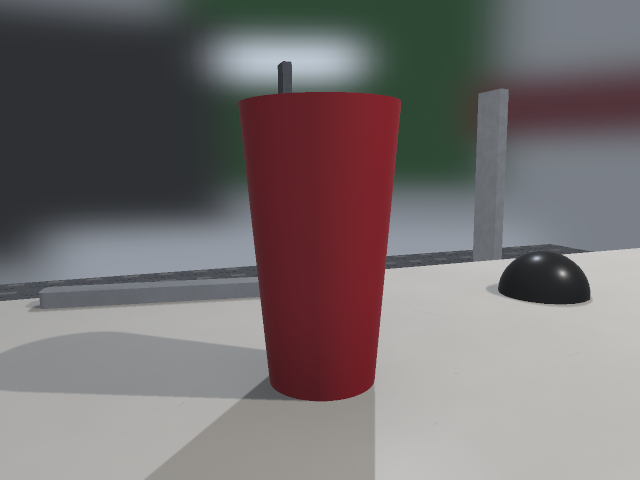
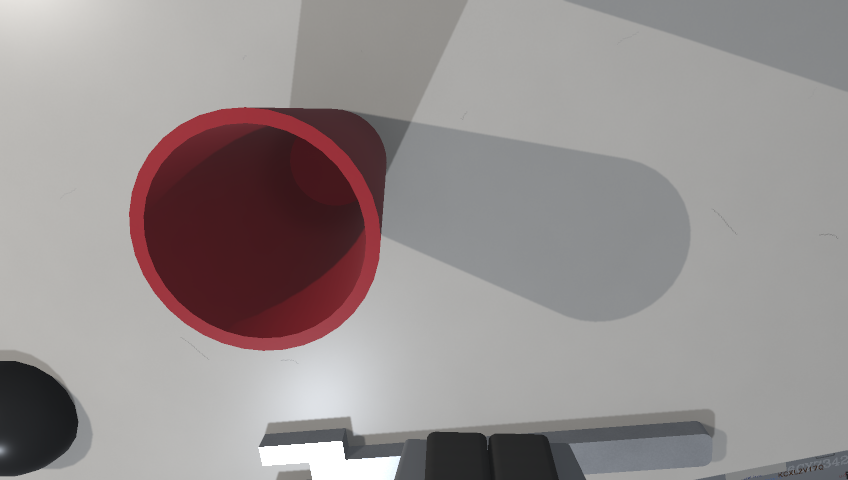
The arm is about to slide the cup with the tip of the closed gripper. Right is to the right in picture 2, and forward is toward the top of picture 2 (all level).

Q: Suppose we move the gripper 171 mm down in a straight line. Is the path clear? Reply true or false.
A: false
